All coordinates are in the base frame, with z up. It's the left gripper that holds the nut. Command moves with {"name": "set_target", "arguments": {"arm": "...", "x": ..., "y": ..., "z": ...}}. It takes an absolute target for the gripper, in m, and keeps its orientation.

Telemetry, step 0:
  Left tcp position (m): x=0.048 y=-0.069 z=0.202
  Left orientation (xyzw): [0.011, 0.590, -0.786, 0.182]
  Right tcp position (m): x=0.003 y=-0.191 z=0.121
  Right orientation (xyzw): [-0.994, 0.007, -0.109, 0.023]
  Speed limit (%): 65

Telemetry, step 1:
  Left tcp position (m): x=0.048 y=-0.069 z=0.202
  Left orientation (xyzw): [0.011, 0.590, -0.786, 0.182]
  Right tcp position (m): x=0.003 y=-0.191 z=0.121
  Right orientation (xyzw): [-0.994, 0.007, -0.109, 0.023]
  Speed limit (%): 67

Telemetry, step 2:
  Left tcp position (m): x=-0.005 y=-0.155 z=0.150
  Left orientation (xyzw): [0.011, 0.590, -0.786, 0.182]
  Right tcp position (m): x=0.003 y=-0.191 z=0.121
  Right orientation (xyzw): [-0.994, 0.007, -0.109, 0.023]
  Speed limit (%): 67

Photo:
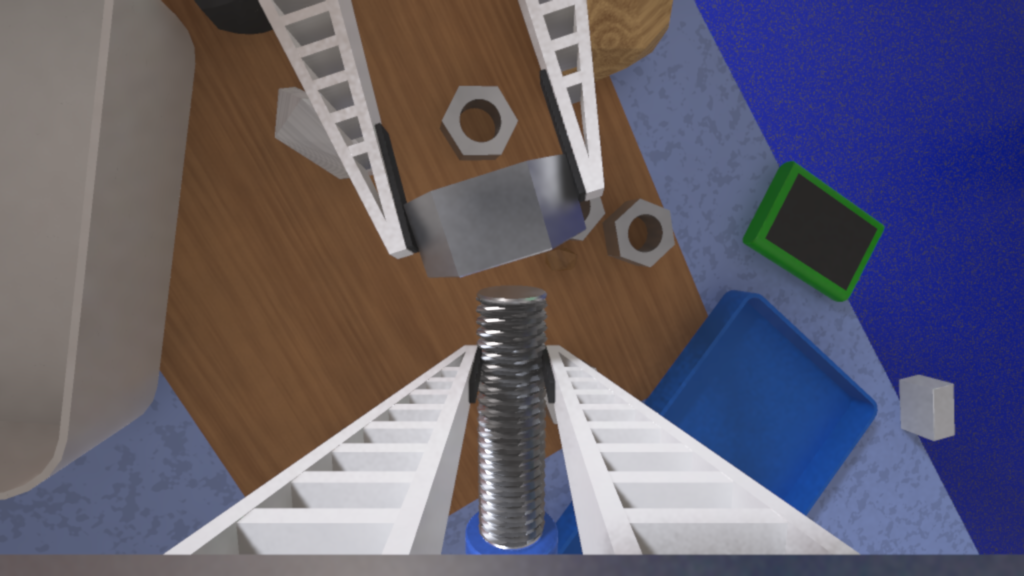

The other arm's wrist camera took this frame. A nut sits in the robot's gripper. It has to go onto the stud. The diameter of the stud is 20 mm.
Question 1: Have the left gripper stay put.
{"name": "set_target", "arguments": {"arm": "left", "x": -0.005, "y": -0.155, "z": 0.150}}
